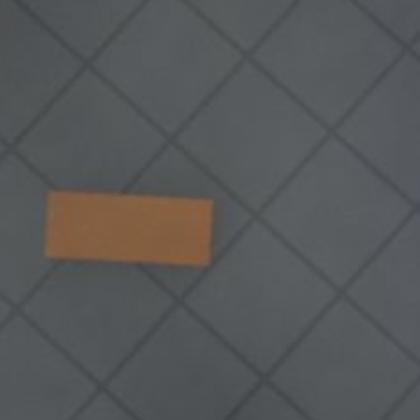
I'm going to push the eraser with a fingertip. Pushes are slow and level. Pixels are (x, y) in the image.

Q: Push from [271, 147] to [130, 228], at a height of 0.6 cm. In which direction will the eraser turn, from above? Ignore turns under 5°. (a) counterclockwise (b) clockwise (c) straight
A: b
